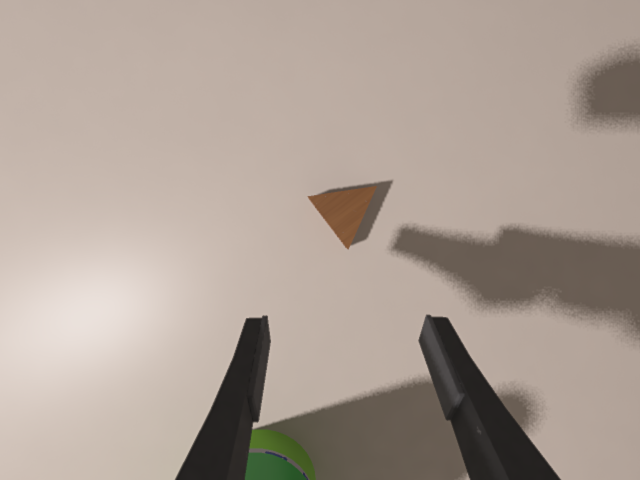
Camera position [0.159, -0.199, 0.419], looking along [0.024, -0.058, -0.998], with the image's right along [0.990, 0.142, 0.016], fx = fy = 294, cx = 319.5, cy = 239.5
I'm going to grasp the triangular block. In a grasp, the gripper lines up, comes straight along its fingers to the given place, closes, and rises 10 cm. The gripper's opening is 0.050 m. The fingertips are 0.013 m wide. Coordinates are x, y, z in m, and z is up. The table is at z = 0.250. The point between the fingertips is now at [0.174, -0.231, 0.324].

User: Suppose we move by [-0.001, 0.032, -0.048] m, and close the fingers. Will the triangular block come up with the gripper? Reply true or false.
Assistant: false

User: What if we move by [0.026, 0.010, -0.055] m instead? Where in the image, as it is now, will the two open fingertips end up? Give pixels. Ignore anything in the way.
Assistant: [339, 276] and [435, 276]

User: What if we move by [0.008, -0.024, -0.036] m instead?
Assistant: [291, 353] and [401, 353]

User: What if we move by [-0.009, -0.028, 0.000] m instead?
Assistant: [231, 407] and [381, 405]
